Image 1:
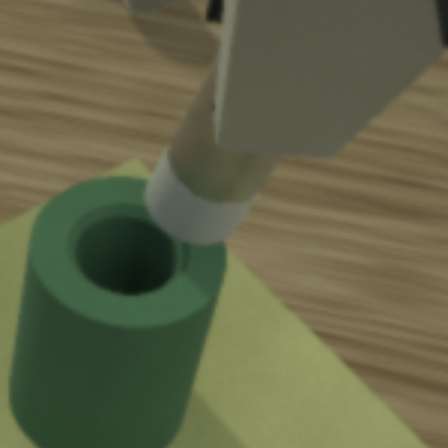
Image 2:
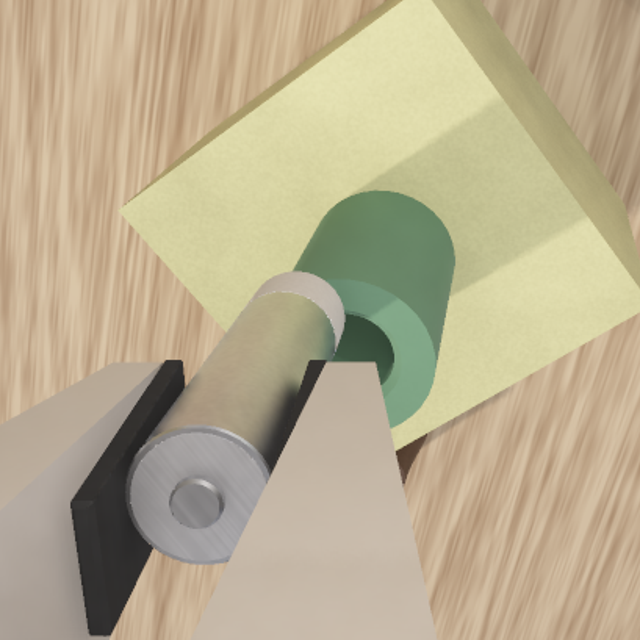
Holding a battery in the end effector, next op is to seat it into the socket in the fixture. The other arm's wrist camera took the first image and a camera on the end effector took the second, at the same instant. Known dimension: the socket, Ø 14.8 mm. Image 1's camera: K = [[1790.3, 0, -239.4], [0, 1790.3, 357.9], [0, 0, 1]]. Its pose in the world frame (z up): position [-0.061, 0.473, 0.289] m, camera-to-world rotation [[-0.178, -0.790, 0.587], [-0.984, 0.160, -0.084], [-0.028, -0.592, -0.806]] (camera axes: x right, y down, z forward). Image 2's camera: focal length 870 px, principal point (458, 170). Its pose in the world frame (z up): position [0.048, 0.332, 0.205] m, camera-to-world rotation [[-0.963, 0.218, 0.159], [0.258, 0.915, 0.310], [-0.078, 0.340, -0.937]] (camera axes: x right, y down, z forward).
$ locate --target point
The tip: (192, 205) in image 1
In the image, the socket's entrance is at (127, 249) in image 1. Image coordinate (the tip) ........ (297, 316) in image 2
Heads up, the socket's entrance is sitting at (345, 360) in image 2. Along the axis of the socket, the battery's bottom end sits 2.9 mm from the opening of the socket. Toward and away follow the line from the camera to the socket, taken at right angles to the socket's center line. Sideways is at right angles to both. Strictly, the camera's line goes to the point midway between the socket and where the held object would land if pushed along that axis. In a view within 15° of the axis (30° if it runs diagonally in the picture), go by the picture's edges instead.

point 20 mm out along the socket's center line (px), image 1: (148, 154)
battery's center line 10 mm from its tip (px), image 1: (216, 163)
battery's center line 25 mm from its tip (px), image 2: (259, 386)
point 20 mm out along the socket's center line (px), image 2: (316, 441)
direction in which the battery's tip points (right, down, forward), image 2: [0.00, -0.17, 0.98]
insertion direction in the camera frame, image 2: [0.08, -0.34, 0.94]
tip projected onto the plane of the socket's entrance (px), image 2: (302, 307)
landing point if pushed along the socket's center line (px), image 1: (188, 218)

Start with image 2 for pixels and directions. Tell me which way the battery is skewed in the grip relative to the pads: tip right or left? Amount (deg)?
0 degrees

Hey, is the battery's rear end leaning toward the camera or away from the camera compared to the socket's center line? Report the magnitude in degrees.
11 degrees toward

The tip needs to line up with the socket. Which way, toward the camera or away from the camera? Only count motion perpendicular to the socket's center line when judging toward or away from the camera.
away

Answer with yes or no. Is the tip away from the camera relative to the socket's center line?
no
